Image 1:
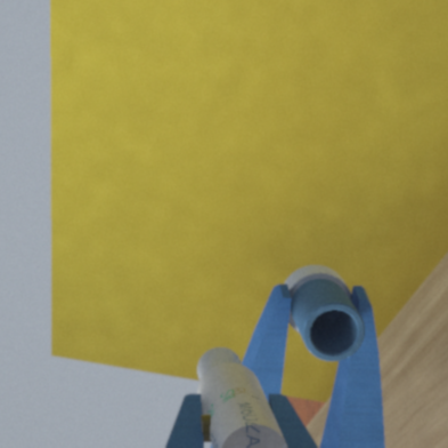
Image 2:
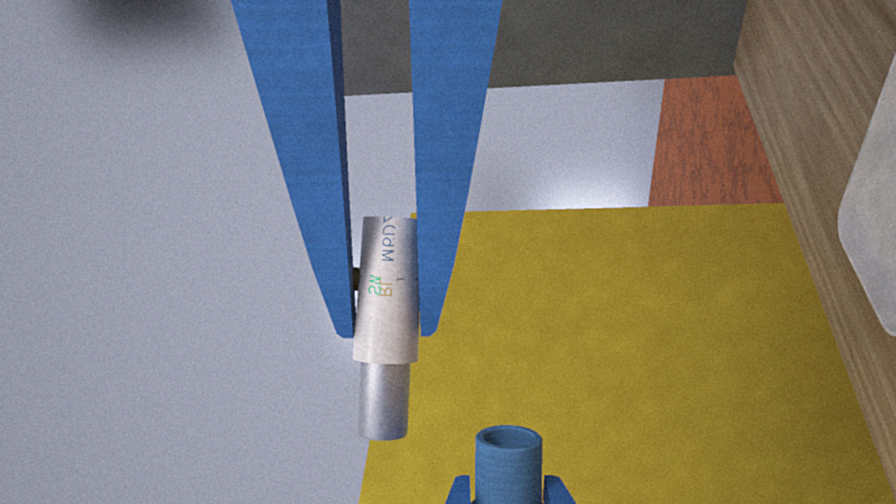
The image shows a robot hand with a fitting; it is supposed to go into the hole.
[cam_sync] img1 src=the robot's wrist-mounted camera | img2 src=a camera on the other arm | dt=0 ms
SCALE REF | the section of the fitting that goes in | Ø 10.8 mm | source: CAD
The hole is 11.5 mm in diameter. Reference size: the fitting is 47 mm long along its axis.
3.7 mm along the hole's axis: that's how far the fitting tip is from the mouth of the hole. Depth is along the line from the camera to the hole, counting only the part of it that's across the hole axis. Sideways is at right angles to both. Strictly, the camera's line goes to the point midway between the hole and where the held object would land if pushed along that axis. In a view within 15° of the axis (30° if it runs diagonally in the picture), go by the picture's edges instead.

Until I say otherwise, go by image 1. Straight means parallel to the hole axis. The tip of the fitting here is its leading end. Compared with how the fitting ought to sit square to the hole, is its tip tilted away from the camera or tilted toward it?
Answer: Away from the camera
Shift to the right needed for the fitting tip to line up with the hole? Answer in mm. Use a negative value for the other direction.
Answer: +29
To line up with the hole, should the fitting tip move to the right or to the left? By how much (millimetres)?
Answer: Right, 29 mm
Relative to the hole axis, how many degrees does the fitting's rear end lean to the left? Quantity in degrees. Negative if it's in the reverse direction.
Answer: -5
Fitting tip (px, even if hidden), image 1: [219, 368]
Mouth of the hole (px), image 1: [334, 332]
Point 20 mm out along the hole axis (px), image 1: [356, 370]
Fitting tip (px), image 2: [382, 434]
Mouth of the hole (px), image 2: [508, 436]
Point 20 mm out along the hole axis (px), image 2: [509, 350]
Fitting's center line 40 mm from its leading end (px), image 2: [390, 248]
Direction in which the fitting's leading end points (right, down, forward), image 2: [-0.04, 1.00, -0.03]
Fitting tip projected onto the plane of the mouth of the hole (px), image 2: [382, 450]
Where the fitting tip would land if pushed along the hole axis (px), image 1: [218, 361]
